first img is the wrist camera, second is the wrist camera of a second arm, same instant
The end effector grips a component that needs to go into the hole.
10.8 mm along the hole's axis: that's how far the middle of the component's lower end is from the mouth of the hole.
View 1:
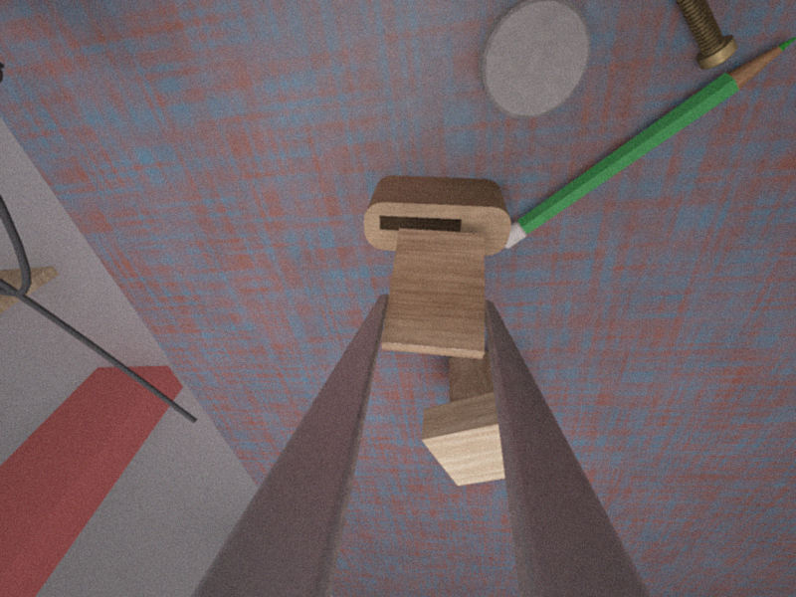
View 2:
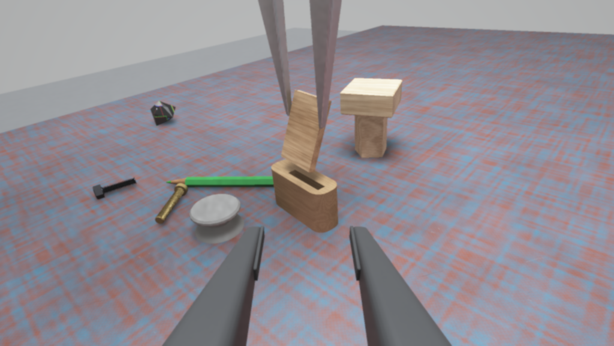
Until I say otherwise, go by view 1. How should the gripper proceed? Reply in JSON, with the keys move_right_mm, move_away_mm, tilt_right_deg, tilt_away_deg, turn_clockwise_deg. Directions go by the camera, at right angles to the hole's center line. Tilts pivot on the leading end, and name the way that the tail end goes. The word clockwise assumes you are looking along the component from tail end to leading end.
{"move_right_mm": -10.0, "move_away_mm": 0.4, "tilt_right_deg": 1, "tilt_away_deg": -21, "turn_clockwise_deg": 0}

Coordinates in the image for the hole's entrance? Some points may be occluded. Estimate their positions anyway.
(420, 224)

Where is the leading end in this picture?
(440, 235)

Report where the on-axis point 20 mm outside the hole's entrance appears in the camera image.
(417, 244)

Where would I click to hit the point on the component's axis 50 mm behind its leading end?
(433, 333)

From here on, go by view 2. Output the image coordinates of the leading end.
(297, 164)

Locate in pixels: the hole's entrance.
(305, 179)

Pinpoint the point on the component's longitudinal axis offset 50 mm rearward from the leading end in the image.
(310, 104)

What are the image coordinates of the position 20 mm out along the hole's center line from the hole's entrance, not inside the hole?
(304, 157)

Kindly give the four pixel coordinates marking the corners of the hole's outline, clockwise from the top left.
(288, 172), (295, 169), (325, 186), (317, 190)

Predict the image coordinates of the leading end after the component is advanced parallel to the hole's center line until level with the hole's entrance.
(298, 175)

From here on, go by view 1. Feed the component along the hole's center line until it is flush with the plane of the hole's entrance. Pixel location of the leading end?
(441, 224)

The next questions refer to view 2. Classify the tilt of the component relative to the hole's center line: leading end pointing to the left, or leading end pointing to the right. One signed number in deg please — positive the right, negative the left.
-17

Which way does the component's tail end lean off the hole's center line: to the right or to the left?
right

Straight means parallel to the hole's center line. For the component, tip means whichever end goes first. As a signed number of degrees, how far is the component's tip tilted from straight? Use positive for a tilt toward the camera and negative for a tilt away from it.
+11°

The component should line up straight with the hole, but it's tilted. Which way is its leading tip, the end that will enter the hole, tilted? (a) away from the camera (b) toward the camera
b

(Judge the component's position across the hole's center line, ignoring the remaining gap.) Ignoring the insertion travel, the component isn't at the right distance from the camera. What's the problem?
It's too far from the camera.

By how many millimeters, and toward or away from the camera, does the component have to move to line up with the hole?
8 mm toward the camera.
